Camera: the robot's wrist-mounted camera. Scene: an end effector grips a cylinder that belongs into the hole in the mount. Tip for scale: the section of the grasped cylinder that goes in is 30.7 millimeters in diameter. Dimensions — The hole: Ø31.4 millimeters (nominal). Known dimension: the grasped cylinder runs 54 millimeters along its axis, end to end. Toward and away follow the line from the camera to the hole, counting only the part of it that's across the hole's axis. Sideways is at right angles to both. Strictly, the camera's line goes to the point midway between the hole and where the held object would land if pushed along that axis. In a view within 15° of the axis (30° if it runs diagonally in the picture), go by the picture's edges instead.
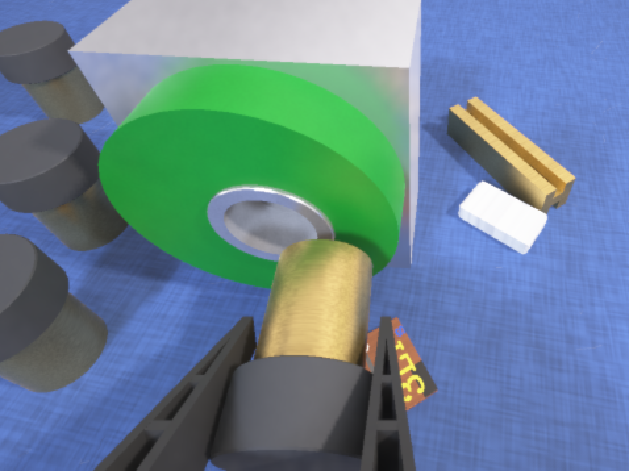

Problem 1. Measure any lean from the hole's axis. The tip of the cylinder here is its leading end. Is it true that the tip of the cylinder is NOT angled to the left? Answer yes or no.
no
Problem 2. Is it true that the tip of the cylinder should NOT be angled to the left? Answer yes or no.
yes
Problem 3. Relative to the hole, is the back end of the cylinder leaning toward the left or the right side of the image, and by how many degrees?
Toward the right side, 5 degrees
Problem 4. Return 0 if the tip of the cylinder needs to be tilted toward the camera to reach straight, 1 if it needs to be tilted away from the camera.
0
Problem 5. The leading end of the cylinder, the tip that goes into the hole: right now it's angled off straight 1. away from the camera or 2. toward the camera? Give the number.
1
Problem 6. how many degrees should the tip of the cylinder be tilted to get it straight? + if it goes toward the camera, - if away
+2°
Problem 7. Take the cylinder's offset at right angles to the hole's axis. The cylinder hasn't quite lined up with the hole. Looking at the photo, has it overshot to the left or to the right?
It has overshot to the right.
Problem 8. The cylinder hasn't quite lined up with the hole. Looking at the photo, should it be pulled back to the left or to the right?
It should be pulled back to the left.
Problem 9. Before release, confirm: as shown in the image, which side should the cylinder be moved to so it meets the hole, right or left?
Left
